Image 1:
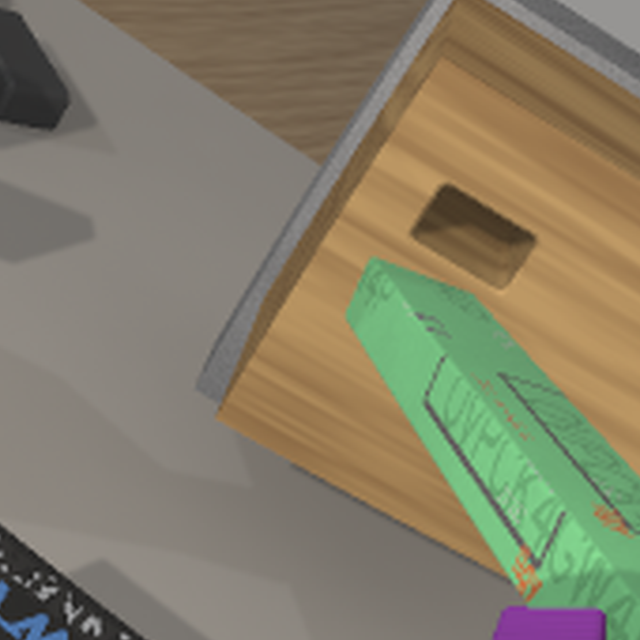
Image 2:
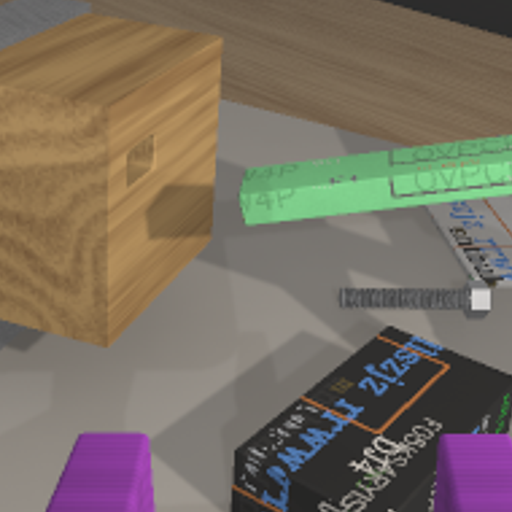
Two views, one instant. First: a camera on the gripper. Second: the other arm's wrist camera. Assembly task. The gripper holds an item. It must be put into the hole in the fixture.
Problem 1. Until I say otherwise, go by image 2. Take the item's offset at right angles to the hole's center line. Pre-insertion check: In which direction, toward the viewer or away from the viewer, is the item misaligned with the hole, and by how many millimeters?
Toward the viewer, 5.7 mm
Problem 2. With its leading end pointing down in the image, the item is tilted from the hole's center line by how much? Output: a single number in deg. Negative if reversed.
19
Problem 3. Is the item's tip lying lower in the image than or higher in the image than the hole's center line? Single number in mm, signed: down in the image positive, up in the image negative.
2.7
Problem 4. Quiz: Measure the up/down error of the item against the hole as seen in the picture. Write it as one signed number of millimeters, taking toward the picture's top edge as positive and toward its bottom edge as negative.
-2.7 mm
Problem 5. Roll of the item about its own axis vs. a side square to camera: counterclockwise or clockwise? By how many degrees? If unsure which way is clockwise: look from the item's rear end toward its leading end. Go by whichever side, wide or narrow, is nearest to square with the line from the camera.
counterclockwise, 27°
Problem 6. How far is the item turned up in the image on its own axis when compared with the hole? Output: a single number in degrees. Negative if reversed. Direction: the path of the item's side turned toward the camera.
-6
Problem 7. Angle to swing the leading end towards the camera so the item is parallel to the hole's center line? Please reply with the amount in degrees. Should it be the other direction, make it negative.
-5
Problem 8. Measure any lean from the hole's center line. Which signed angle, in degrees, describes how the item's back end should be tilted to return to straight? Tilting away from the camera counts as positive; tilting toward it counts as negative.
-5°
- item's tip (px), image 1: (409,305)
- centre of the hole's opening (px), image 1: (474,239)
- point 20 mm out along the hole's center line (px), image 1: (464,310)
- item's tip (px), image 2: (245,196)
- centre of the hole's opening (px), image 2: (141,161)
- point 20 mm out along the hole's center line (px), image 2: (227,179)
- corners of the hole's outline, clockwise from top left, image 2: (127,153), (155,133), (154,168), (127,190)
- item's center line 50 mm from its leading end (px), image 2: (493,166)
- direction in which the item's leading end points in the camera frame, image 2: [-0.98, 0.11, 0.17]
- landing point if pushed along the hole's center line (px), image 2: (128,171)
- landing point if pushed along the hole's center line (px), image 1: (429,212)
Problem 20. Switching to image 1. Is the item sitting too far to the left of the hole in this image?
Yes
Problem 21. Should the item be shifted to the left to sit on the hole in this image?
No
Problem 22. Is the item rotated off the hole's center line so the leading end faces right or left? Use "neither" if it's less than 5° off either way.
left
